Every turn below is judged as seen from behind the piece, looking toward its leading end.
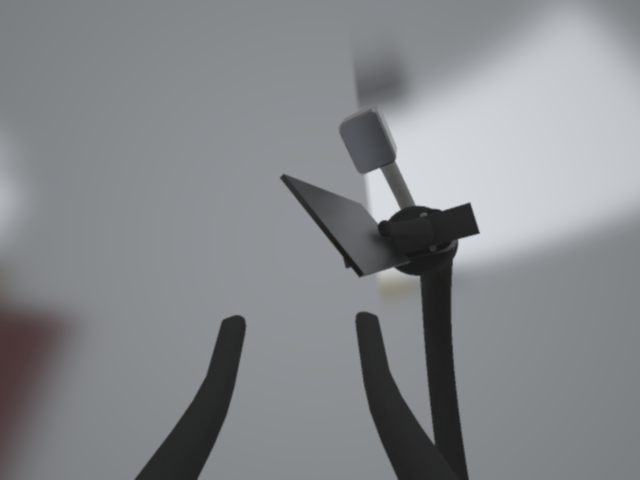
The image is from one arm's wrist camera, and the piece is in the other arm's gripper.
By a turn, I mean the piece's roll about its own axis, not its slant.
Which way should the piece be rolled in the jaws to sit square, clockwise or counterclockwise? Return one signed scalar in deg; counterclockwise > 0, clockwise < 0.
25
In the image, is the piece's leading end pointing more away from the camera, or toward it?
toward
